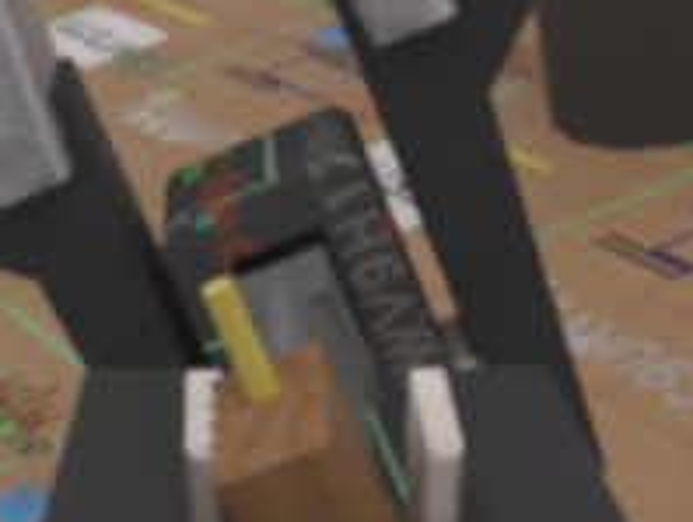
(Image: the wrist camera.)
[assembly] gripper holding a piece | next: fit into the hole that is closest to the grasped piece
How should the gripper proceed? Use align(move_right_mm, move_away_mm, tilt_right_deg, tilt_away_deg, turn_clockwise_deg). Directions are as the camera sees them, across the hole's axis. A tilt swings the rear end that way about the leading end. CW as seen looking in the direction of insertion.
align(0.0, 0.0, 0, 0, 0)

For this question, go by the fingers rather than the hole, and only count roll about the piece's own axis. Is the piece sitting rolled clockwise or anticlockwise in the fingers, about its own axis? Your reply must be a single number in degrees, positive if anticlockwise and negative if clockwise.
23

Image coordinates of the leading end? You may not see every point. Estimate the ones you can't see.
[302, 317]

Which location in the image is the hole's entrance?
[299, 301]

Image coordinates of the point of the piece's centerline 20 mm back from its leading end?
[312, 411]

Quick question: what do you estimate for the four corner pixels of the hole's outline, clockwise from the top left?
[230, 263], [319, 226], [367, 339], [280, 374]

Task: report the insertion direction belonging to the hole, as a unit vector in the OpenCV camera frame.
[0.01, -0.43, 0.90]

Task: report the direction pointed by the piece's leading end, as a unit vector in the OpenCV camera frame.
[0.01, -0.43, 0.90]

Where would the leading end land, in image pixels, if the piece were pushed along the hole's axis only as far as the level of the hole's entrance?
[300, 301]
